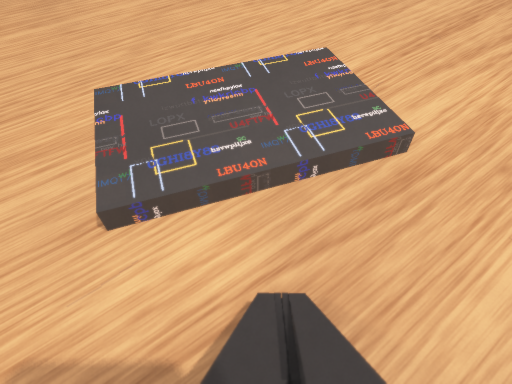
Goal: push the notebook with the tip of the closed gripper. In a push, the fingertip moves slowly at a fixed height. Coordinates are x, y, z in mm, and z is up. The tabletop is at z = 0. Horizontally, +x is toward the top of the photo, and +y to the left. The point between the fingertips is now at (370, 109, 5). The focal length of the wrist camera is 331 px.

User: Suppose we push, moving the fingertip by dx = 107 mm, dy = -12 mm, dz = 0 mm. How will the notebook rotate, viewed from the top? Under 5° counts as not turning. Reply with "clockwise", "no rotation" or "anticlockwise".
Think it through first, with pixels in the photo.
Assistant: The push goes from (280, 306) to (293, 107).
In the photo, it goes mostly up.
The center of mass is at (241, 118).
The push's line passes right of the center of mass.
Pushing up, right of the center of mass, turns it counterclockwise.
Answer: anticlockwise

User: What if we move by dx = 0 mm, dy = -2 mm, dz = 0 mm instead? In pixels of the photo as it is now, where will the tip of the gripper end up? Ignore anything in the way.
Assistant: (286, 306)
